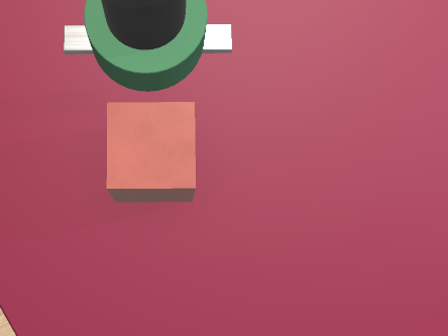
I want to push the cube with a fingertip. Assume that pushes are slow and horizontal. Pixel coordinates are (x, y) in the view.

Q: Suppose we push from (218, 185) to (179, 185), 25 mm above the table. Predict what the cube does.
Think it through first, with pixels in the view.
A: In the view, it goes mostly left.
The center of mass is at (152, 155).
The push's line passes below the center of mass.
Pushing left, below the center of mass, turns it clockwise.
Answer: It slides, and turns clockwise by about 15° (seen from above).
